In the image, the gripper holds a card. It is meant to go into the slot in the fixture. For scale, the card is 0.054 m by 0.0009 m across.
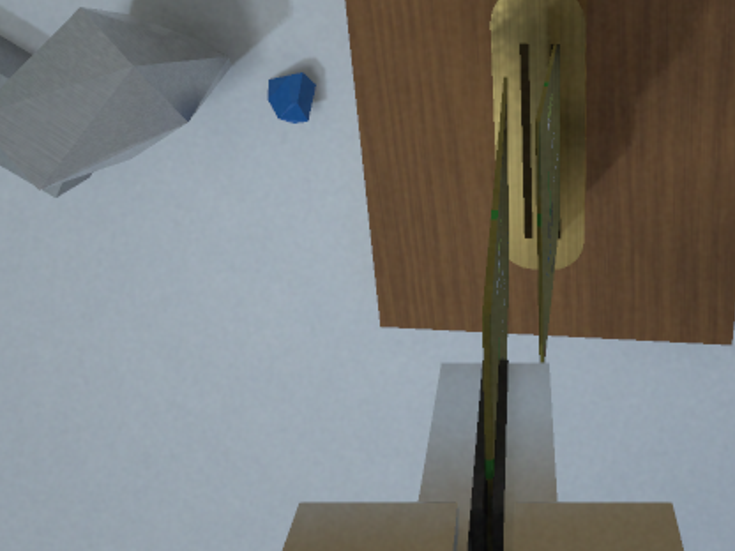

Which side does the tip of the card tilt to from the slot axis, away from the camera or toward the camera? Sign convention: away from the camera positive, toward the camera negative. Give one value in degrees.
3
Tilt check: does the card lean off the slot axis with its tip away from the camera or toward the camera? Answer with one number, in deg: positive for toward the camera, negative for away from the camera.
-3
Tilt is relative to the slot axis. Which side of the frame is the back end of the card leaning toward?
Right
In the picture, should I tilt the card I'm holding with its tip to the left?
No
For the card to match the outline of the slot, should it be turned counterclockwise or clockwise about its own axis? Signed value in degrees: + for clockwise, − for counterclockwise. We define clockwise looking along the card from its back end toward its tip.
-1
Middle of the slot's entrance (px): (526, 145)
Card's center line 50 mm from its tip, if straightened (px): (467, 324)
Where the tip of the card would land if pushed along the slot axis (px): (516, 151)
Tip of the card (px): (506, 186)
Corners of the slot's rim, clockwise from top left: (519, 43), (528, 44), (532, 238), (524, 238)
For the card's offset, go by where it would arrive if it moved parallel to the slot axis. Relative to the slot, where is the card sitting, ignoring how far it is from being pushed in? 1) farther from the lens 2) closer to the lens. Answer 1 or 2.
1
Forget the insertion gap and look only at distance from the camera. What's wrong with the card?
Too far from the camera.
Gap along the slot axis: 20.7 mm
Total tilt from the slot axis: 6°
